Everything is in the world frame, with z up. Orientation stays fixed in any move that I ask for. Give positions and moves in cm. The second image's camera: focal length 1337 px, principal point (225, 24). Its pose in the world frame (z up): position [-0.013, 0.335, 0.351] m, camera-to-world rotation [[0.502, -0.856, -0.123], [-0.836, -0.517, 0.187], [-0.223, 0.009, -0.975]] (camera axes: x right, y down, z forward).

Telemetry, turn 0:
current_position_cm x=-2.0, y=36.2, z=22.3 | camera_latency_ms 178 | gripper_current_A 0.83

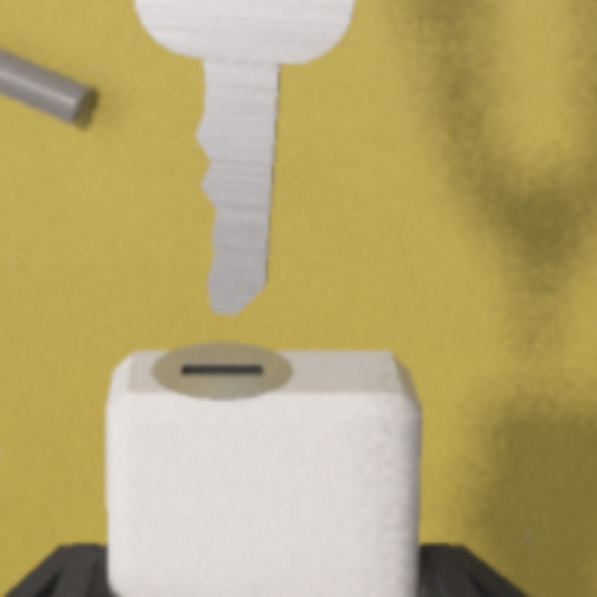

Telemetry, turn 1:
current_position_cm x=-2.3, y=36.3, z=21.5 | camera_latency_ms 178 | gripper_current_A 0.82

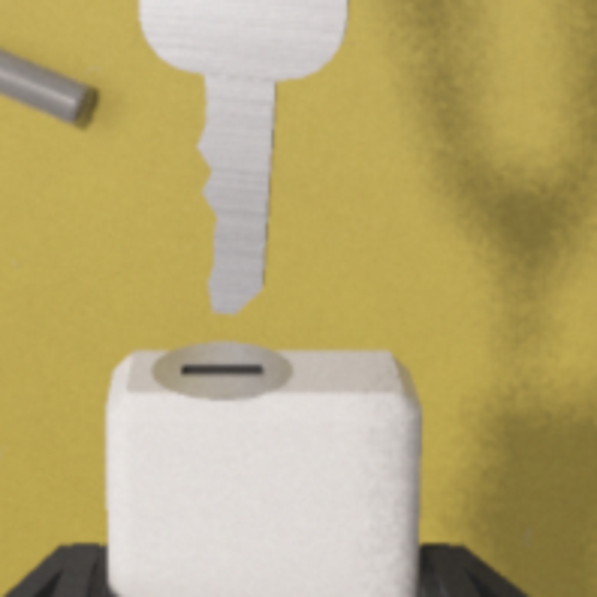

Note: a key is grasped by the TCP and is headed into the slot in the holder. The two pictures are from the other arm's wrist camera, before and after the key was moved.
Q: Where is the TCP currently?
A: x=-2.3, y=36.3, z=21.5
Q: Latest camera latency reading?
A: 178 ms
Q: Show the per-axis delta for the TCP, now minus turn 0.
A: x=-0.3, y=0.1, z=-0.8
